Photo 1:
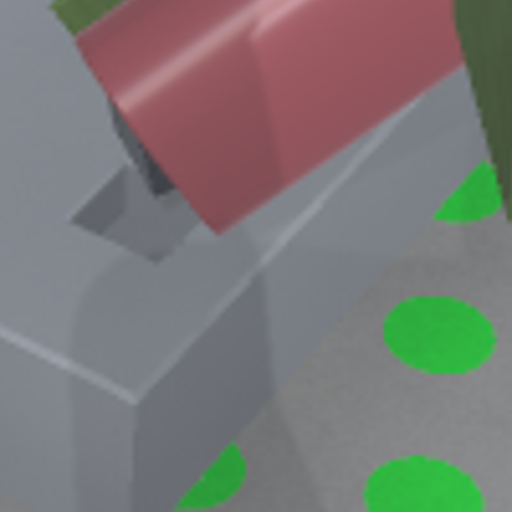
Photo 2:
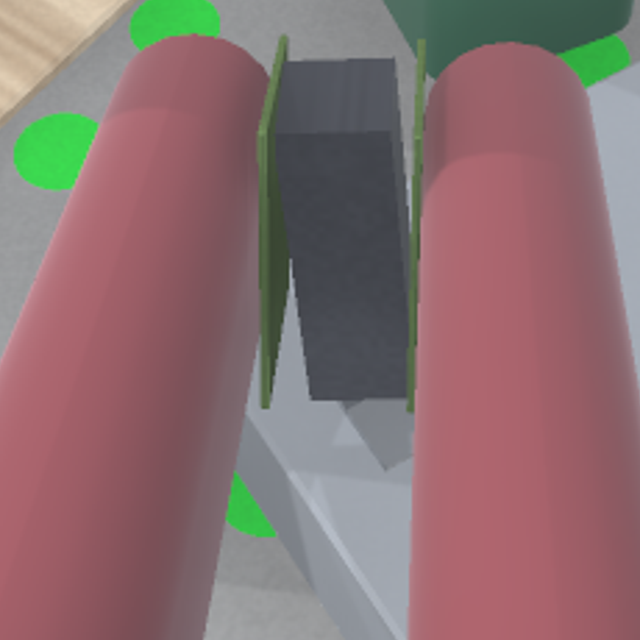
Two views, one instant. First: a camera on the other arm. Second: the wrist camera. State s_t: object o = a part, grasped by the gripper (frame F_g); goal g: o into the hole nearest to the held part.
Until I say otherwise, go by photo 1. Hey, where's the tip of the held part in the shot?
[179, 144]
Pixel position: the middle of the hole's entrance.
[142, 209]
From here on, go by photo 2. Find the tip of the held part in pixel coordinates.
[365, 361]
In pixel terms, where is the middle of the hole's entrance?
[403, 399]
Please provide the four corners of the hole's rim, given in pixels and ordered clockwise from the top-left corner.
[330, 384], [419, 335], [477, 413], [387, 465]
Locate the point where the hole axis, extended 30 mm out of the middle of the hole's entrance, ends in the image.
[405, 211]
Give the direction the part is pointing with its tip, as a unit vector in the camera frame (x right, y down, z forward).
[0.07, 0.76, 0.64]
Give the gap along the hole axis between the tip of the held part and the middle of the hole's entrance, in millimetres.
9.8
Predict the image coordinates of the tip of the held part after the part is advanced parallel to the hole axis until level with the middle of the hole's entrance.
[366, 416]
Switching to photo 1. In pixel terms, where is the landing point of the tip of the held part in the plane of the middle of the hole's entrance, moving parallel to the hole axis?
[175, 227]
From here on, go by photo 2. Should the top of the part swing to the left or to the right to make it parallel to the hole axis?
Right
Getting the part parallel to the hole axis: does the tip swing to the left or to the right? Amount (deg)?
4.1° left
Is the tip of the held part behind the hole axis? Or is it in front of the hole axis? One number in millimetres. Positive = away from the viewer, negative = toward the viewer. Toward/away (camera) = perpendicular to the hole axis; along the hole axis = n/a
-1.7
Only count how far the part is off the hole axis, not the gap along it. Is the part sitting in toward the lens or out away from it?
in
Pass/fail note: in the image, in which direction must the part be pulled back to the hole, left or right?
Right
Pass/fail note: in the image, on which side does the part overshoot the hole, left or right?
Left
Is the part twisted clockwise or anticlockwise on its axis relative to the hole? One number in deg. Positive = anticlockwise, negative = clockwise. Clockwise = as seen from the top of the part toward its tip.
-34.3
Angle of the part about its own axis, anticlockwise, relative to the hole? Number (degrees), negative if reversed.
-34.3
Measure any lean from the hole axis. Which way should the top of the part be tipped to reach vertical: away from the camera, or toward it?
toward
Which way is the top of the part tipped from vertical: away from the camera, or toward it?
away
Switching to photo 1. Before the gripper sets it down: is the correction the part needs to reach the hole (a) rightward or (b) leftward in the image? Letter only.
b
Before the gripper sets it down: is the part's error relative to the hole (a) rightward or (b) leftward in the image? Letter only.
a
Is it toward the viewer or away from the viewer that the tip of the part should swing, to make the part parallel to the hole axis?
Toward
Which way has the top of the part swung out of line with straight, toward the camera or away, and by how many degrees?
Toward the camera, 10.1°
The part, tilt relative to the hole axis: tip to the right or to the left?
Right
